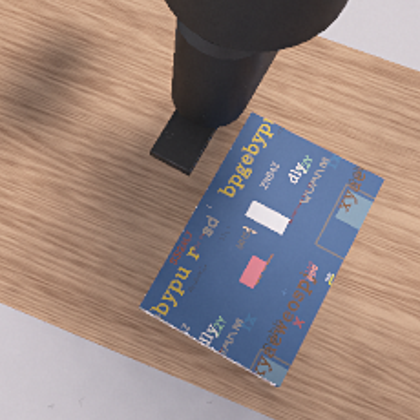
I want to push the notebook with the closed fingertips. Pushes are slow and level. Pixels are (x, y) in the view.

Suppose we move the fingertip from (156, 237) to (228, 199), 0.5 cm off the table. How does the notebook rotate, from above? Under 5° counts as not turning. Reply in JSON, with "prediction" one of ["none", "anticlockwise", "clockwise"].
{"prediction": "clockwise"}
